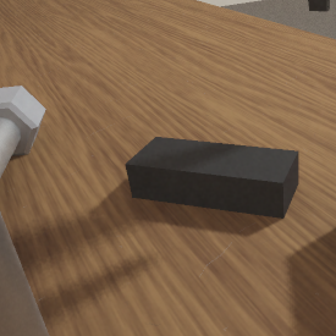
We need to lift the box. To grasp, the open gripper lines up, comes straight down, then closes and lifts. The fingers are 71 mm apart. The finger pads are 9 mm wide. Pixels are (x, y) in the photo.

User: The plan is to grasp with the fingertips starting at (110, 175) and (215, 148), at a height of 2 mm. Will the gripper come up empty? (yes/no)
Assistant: yes
